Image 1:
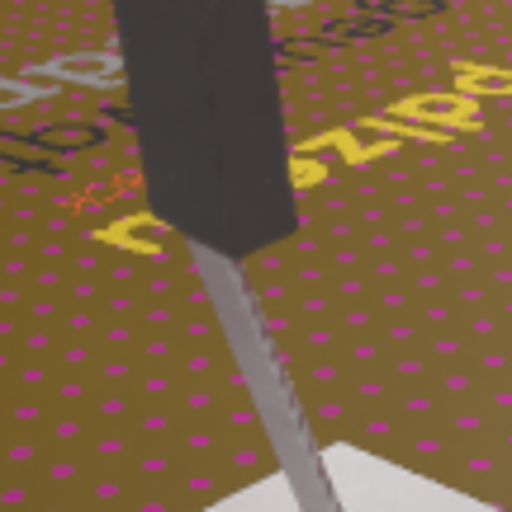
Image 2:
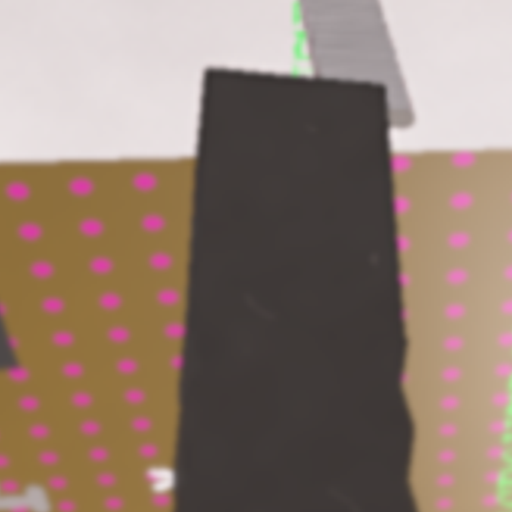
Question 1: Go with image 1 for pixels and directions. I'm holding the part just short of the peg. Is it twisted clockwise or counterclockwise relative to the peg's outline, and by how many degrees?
Clockwise, 2 degrees.

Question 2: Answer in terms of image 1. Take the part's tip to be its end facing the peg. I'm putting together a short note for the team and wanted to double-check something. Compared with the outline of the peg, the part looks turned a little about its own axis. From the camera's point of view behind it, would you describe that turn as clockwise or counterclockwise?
Clockwise

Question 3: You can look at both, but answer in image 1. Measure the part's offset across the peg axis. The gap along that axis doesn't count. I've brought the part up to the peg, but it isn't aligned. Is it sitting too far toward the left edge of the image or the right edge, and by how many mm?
The right edge, 1.5 mm

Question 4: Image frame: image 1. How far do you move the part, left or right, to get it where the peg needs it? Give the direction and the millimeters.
1.5 mm left

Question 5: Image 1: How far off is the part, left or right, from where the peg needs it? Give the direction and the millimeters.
1.5 mm right

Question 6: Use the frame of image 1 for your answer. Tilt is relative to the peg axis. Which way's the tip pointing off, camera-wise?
Toward the camera.

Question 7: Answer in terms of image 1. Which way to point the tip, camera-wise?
Away from the camera.

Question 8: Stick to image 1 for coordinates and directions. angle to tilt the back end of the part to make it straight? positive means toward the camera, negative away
+2°

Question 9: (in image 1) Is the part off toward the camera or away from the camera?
toward the camera

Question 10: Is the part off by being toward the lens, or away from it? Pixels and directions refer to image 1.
Toward the lens, 5.1 mm.

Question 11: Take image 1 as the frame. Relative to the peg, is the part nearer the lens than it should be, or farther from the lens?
Nearer

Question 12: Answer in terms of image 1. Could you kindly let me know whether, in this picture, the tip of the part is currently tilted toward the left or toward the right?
The tip is tilted toward the left.

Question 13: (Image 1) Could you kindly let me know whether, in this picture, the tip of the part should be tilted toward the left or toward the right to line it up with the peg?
The tip should be tilted toward the right.
